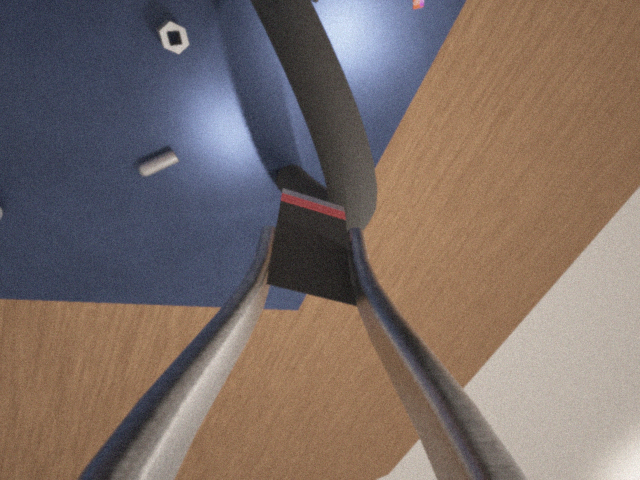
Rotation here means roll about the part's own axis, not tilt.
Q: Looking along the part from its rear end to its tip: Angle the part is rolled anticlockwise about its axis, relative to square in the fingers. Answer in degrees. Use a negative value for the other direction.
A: -18
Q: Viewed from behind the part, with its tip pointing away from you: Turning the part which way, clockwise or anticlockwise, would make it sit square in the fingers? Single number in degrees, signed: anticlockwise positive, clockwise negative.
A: 18
